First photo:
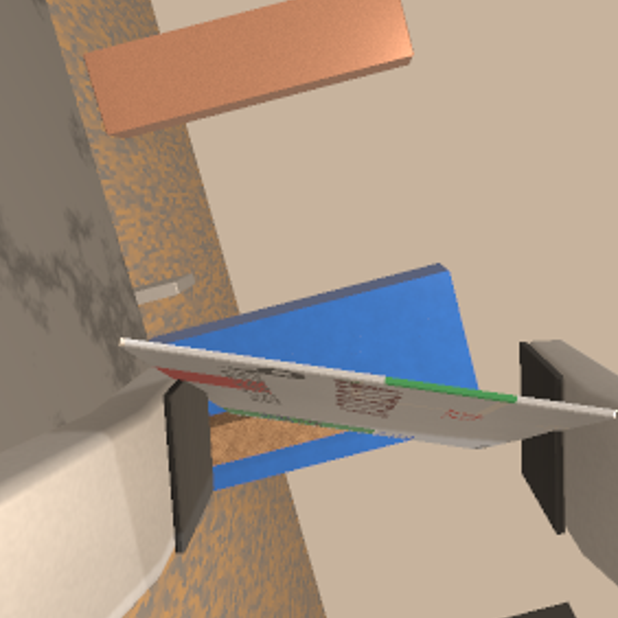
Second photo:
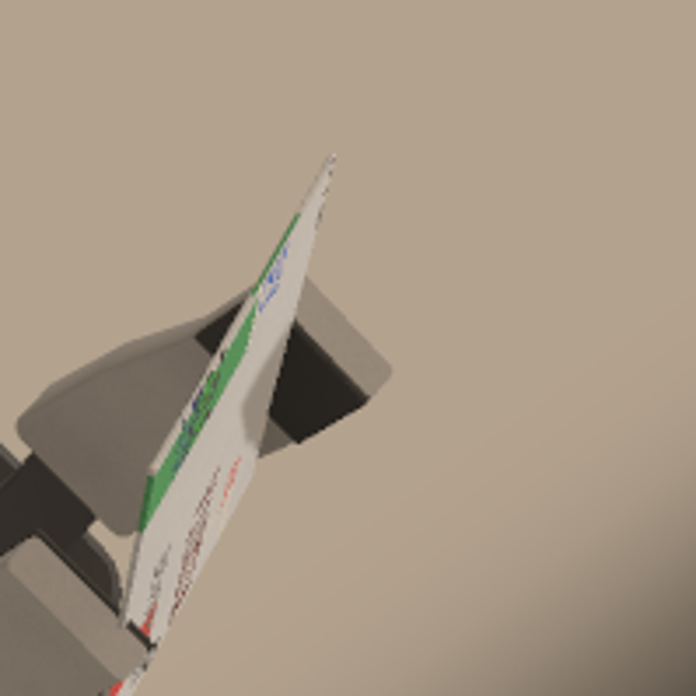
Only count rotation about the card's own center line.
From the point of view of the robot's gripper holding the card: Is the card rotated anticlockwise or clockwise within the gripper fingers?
Clockwise
